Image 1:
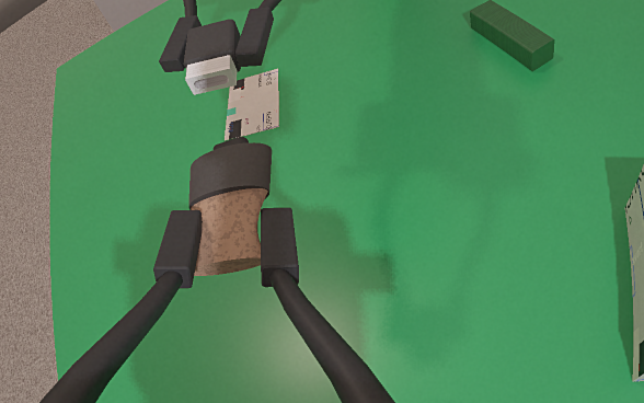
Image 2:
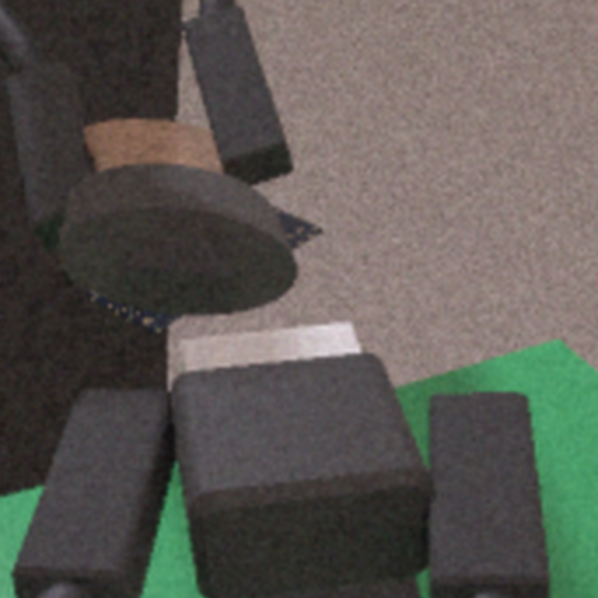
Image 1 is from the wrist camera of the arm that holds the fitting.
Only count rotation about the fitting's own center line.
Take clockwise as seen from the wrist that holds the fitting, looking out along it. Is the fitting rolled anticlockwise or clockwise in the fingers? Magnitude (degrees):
26 degrees anticlockwise
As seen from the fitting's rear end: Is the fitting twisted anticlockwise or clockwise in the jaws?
anticlockwise
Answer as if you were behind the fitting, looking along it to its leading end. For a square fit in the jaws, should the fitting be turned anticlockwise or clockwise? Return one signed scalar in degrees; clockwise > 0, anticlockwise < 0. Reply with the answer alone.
26
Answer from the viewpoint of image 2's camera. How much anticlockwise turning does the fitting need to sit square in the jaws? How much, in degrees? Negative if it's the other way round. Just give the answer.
26
